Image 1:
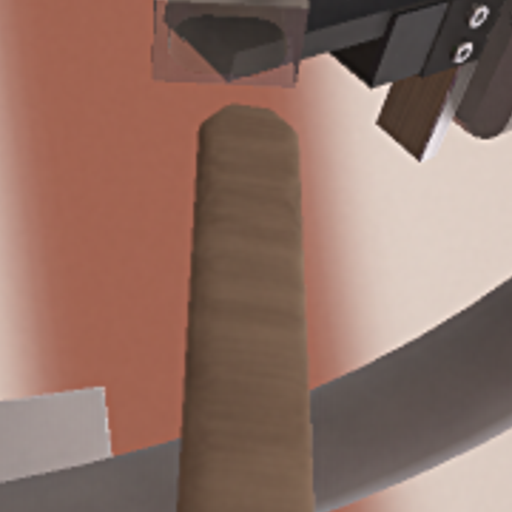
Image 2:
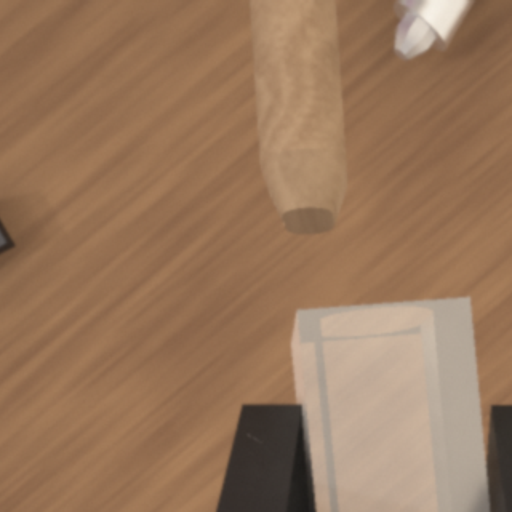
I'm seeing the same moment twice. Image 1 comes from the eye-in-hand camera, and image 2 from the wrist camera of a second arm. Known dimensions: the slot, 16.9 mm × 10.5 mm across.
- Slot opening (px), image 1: [227, 45]
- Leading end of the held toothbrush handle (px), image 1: [248, 118]
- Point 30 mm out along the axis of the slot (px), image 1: [230, 207]
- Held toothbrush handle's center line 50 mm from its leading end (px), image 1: [246, 439]
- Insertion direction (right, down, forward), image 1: [0.00, -0.74, 0.67]
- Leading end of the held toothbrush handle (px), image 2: [308, 221]
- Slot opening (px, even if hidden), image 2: [370, 323]
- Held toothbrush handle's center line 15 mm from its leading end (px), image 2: [297, 55]
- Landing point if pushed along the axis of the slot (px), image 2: [318, 321]
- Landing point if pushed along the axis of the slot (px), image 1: [247, 74]
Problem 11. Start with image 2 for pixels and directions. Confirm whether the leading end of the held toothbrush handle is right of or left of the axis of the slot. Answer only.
Left
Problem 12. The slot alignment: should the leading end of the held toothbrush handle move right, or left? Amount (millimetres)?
Right, 4.8 mm
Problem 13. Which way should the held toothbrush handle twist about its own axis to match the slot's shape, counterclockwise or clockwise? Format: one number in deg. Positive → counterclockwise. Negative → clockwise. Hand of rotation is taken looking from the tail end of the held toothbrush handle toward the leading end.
+6
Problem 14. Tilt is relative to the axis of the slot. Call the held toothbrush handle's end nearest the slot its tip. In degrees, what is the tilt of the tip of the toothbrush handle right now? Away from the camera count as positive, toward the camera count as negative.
-2°
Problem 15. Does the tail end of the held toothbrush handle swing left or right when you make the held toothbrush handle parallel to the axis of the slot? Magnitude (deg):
Left, 2°
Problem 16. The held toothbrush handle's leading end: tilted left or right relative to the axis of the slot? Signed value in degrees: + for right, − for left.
-2
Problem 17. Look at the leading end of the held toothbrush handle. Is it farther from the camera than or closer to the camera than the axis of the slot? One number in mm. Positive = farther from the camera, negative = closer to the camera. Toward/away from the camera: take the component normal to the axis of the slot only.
-3.6
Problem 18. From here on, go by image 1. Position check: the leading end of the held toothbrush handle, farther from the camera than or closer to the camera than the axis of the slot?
Farther
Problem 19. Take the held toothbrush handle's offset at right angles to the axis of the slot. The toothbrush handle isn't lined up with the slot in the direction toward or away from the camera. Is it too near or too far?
Too far
